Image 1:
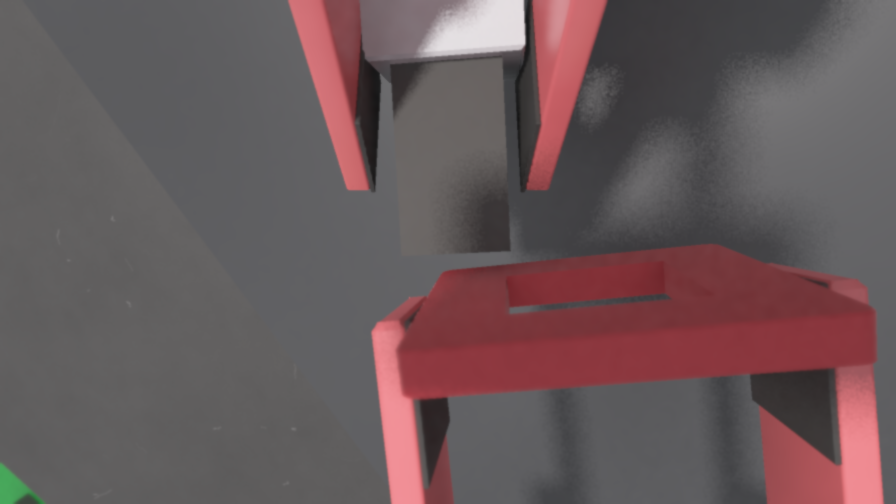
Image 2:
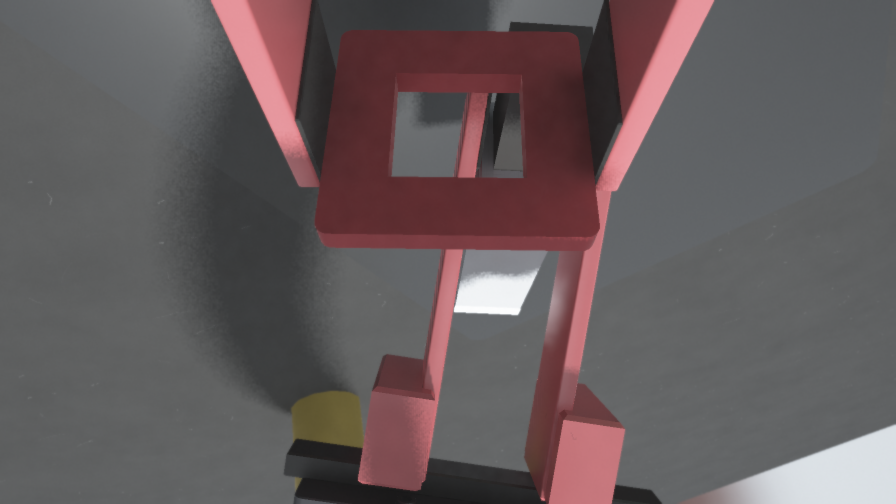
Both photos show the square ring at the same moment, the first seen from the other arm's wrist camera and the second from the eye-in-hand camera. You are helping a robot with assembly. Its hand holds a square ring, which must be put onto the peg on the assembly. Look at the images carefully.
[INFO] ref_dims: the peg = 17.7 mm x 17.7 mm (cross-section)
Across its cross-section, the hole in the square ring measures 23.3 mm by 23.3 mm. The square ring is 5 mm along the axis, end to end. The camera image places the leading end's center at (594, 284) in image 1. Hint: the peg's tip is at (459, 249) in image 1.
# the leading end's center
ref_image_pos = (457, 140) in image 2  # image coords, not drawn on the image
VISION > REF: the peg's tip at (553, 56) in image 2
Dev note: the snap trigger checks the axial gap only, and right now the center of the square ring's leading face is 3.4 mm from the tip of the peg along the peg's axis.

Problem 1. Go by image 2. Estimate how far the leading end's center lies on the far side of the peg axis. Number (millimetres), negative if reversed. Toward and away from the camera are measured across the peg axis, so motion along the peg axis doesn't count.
-28.0
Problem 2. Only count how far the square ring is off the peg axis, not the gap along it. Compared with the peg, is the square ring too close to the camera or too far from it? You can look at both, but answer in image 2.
Too close
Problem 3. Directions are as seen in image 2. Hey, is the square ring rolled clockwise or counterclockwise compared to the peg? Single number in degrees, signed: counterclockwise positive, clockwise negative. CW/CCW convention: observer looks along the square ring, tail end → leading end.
0
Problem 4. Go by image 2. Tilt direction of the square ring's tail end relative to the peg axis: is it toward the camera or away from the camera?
away
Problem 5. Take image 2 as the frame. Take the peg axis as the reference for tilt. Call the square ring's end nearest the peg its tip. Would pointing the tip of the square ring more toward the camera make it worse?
Yes
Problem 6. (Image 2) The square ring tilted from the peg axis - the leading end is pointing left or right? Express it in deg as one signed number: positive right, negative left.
4
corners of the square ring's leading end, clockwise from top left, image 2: (345, 49), (573, 51), (594, 252), (318, 248)
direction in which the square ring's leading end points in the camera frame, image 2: [0.01, 0.47, 0.88]
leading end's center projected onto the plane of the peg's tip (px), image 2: (456, 151)
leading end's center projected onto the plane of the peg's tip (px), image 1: (593, 258)
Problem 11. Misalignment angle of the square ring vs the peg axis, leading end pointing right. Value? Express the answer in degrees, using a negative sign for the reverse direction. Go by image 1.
-3
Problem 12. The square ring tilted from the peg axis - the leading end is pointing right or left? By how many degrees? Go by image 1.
3 degrees left
